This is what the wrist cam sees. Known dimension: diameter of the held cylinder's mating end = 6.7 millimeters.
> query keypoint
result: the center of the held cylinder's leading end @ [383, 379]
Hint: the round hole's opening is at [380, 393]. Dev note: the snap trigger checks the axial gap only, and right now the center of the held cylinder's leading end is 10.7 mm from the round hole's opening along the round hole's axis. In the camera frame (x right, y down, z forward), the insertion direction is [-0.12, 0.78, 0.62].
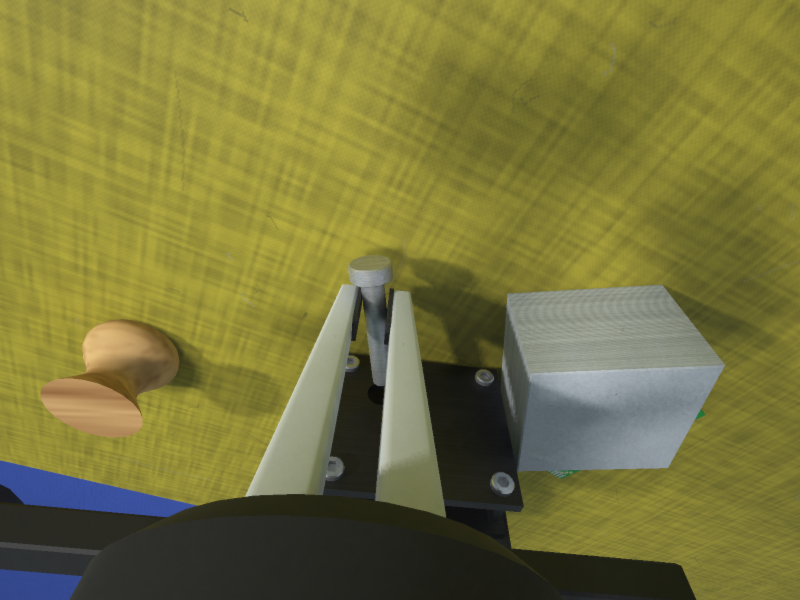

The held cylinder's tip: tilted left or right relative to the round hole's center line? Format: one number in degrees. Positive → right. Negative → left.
+11.9

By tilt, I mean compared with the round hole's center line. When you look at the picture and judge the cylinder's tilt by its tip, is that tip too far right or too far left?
The tip is too far right.

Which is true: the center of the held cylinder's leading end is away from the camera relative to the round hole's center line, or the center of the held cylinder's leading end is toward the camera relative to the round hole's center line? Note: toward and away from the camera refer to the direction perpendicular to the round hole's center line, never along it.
Toward

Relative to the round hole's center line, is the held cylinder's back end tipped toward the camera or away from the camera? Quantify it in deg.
Away, 10.5°

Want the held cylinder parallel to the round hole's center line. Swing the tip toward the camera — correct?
No

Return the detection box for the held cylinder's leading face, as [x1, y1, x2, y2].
[373, 372, 394, 386]

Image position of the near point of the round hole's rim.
[379, 404]

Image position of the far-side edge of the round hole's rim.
[382, 383]

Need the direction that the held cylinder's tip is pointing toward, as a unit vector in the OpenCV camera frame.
[0.08, 0.89, 0.46]

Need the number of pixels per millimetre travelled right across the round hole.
3.0

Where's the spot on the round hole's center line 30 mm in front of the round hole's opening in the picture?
[389, 328]

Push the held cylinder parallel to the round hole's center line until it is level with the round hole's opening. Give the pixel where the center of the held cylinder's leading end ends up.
[380, 400]
